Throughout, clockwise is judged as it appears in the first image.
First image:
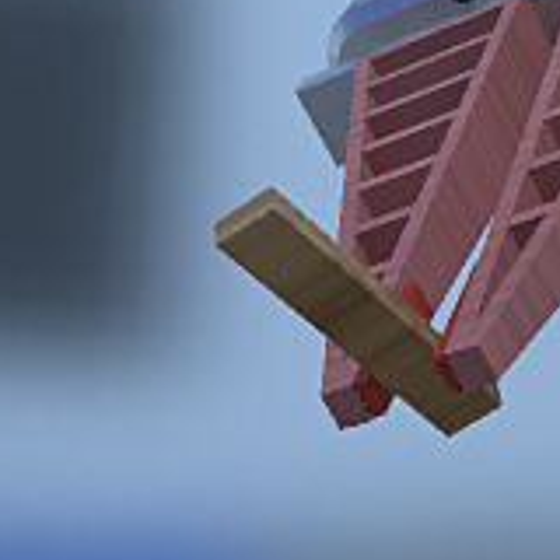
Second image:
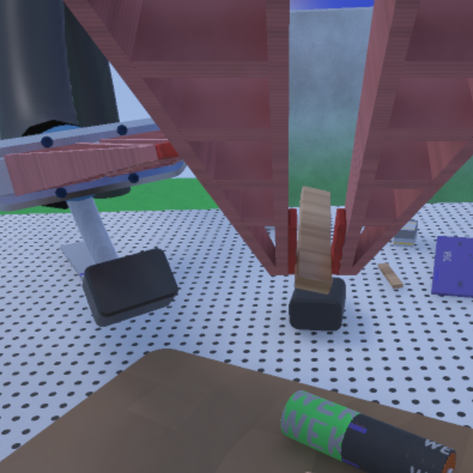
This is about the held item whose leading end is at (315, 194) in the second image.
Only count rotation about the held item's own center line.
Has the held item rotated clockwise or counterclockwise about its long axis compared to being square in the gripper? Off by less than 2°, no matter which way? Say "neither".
Counterclockwise
